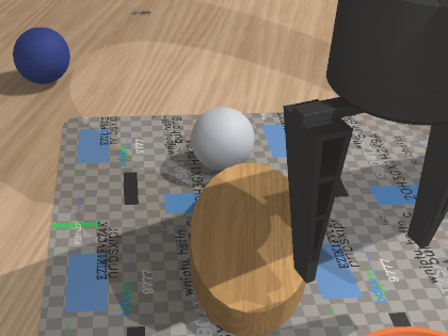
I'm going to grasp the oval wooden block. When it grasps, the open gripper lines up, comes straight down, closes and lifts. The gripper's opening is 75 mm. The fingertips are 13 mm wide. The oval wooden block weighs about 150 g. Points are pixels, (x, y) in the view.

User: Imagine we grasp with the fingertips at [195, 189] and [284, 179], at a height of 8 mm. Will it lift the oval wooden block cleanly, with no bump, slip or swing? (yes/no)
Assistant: no
